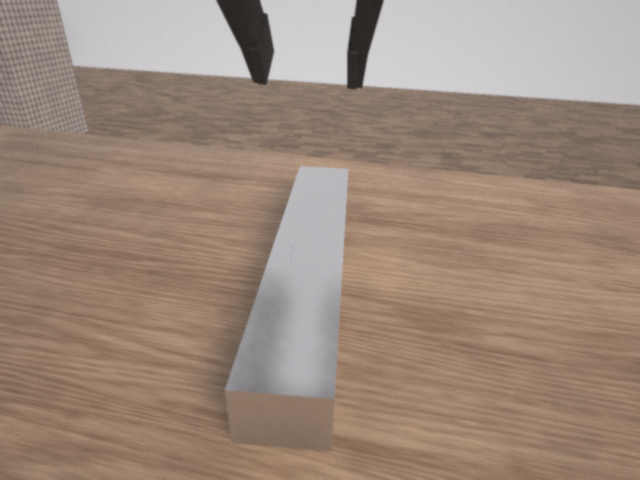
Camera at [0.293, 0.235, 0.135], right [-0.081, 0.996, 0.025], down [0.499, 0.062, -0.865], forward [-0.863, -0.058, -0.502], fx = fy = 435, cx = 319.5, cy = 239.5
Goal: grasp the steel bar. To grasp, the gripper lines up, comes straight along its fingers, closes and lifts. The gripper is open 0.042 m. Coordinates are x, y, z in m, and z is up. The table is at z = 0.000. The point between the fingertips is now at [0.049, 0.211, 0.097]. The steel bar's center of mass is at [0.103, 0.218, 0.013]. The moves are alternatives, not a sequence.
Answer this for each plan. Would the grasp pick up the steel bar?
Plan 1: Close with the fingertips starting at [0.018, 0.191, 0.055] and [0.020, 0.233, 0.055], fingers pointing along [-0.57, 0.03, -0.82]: No.
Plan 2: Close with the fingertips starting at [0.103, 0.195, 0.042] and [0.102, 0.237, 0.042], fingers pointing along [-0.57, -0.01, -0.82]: No.
